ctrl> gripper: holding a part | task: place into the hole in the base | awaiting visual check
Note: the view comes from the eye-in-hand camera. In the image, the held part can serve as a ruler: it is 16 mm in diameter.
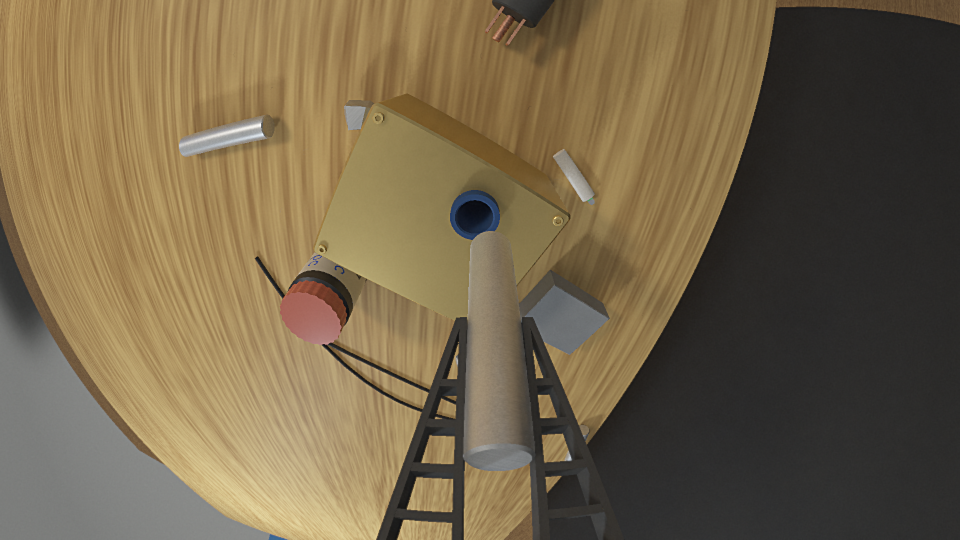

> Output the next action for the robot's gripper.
Swing the part's rear end 5 degrees nearer to the camera, pivoting on its tip. Shift the part 6 mm to the left and 4 mm nearer to the camera. Then slide it straight in.
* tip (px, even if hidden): [490, 247]
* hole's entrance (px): [474, 217]
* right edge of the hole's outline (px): [493, 217]
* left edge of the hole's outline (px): [456, 218]
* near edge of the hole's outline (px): [474, 200]
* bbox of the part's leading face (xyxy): [472, 231, 509, 262]
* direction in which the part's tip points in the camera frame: [0.00, -0.60, 0.80]
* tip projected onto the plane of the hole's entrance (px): [489, 225]
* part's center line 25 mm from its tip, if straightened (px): [492, 284]
